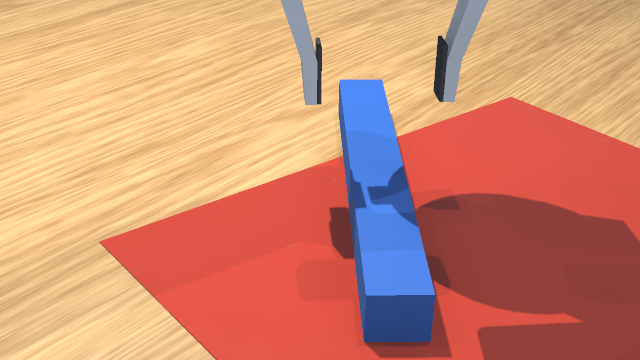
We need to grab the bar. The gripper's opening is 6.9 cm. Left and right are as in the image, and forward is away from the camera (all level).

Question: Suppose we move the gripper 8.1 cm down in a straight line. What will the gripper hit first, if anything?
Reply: The table
